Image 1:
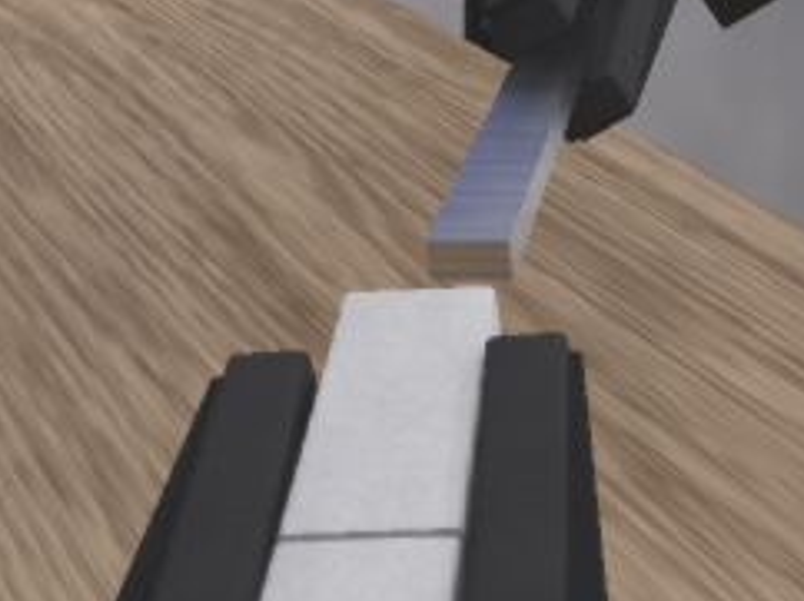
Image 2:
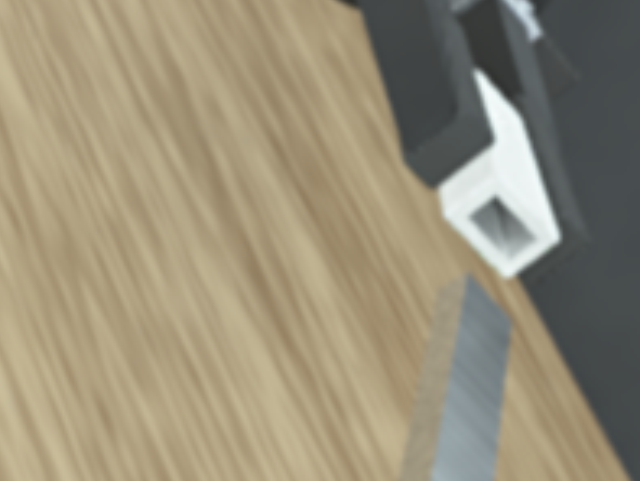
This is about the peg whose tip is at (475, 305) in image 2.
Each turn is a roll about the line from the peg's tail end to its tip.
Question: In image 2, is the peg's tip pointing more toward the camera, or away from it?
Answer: Away
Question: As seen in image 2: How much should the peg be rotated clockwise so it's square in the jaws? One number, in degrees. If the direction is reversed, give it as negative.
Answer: +31
